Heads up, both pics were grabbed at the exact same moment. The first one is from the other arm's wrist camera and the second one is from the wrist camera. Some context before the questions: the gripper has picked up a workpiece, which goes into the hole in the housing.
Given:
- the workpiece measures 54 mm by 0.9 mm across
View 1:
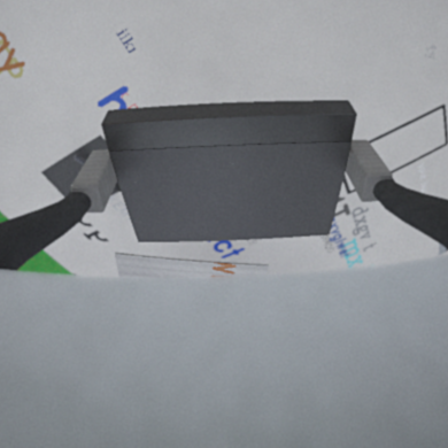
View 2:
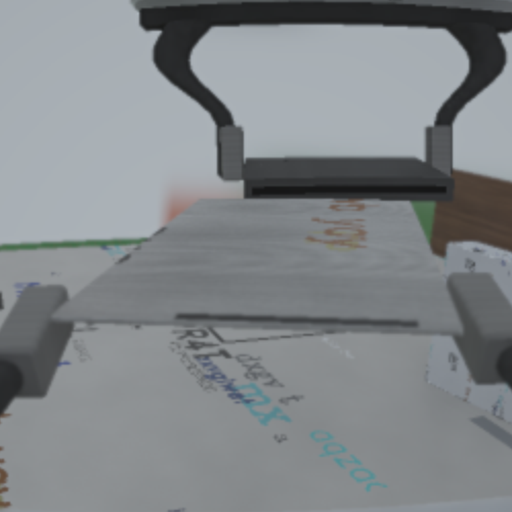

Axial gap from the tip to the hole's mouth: 14.5 mm
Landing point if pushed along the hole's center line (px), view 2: [299, 189]
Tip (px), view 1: [192, 260]
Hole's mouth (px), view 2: [351, 189]
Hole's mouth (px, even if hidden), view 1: [233, 231]
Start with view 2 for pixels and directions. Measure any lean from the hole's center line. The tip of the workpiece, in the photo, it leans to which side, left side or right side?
right
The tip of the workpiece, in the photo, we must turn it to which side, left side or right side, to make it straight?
left
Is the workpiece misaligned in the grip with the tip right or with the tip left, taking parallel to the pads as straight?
Right
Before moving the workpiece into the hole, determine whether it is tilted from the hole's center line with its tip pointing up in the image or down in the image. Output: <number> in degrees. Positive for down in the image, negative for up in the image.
1
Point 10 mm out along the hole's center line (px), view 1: [234, 251]
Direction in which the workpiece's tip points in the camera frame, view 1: [0.13, -0.77, -0.62]
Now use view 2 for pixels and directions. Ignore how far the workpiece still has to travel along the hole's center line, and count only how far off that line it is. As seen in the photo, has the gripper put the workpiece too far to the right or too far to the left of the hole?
It has put it too far to the left.
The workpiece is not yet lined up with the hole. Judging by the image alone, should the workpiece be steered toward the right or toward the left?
Toward the right
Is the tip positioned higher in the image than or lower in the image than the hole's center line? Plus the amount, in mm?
0.4 mm lower
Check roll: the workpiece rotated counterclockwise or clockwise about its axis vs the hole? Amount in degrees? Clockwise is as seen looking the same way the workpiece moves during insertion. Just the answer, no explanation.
0°
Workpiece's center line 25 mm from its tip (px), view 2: [293, 221]
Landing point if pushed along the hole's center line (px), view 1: [186, 233]
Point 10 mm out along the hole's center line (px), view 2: [357, 196]
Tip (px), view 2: [303, 200]
